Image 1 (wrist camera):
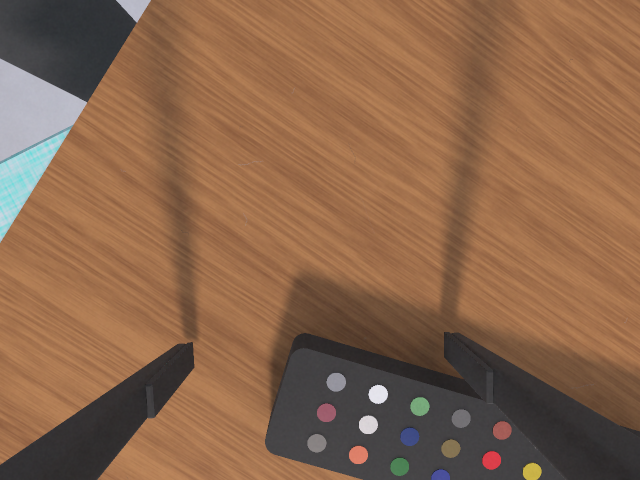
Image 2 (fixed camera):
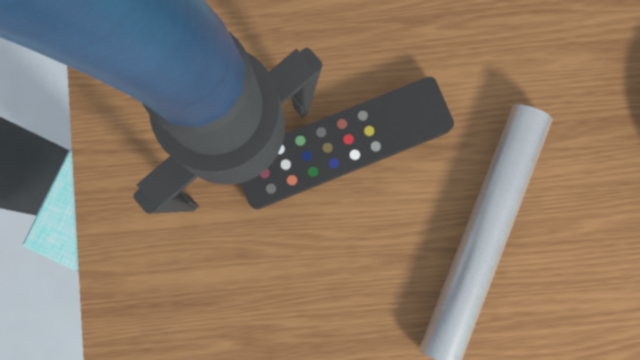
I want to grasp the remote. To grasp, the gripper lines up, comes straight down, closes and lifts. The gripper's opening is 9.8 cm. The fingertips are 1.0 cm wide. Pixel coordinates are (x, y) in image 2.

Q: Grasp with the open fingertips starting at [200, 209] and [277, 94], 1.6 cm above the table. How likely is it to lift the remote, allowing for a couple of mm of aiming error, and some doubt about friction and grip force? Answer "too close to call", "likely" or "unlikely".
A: unlikely
